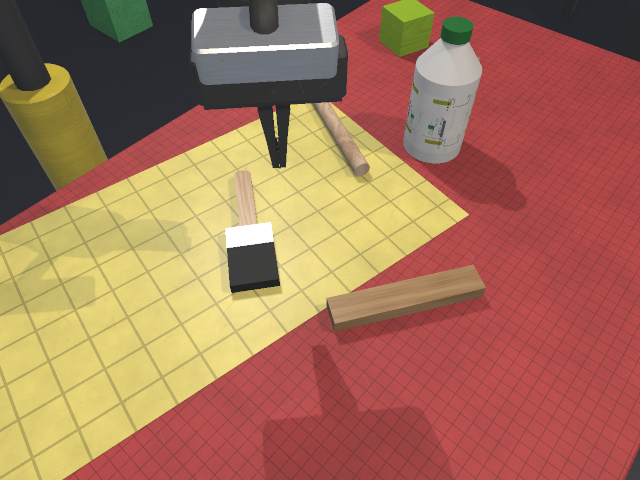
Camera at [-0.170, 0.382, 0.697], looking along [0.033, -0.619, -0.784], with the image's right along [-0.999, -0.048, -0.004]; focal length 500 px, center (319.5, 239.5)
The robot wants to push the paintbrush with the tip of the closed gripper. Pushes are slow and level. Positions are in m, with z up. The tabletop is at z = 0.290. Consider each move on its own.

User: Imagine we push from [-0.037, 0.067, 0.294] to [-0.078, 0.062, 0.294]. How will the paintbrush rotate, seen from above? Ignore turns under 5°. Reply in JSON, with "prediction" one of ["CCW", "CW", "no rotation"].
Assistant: {"prediction": "no rotation"}

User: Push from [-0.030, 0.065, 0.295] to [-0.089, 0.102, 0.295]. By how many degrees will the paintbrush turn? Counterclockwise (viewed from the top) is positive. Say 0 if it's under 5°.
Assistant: 18

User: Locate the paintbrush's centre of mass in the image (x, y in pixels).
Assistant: [249, 234]
